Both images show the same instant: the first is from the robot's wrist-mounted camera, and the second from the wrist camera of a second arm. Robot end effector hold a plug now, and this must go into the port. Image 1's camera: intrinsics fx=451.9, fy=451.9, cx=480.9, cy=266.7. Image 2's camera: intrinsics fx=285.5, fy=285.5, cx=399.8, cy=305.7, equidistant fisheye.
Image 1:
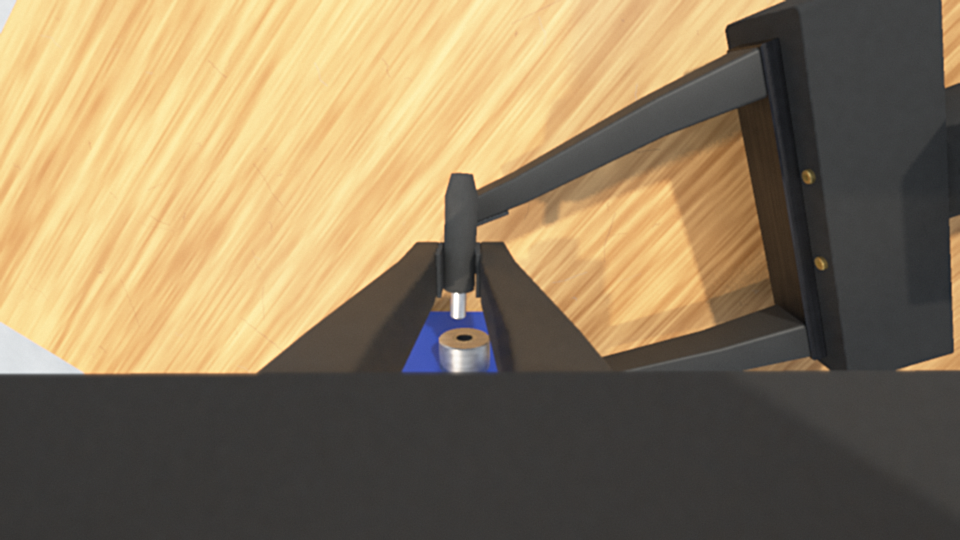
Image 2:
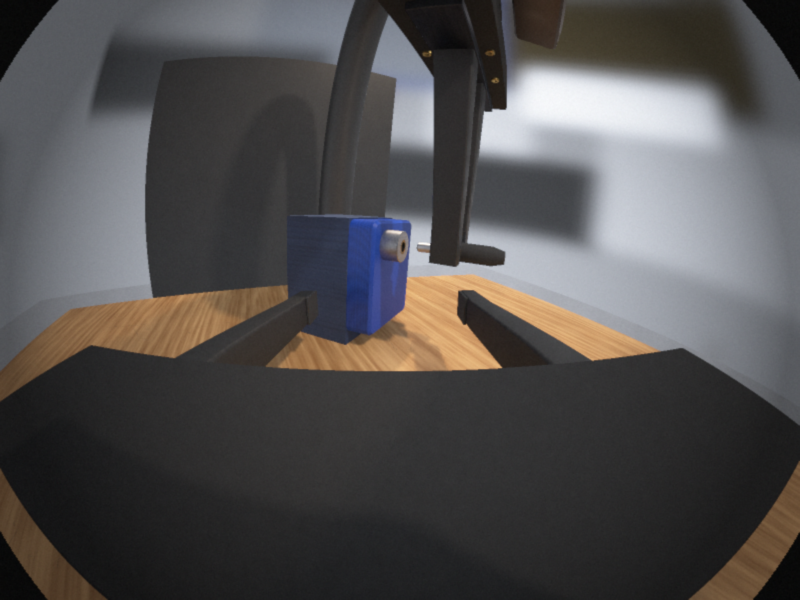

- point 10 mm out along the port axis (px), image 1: [464, 312]

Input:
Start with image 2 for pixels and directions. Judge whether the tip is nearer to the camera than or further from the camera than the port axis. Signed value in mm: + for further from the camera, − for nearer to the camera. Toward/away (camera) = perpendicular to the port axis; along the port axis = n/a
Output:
2

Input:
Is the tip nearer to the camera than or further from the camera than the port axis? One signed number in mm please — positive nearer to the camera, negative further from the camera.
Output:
-2
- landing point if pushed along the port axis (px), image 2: [404, 245]
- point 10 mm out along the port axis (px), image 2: [419, 249]
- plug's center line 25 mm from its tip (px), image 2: [460, 252]
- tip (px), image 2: [417, 247]
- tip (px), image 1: [458, 317]
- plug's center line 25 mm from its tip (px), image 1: [460, 249]

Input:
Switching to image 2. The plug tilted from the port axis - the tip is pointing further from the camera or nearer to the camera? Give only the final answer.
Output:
further

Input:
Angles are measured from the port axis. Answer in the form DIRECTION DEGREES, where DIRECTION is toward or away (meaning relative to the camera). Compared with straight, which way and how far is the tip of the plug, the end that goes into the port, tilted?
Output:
away 3
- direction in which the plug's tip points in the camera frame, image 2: [-0.91, -0.17, 0.37]
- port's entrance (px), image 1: [464, 337]
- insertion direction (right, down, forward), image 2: [-0.93, -0.19, 0.33]
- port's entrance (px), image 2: [403, 246]
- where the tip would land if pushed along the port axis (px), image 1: [458, 338]
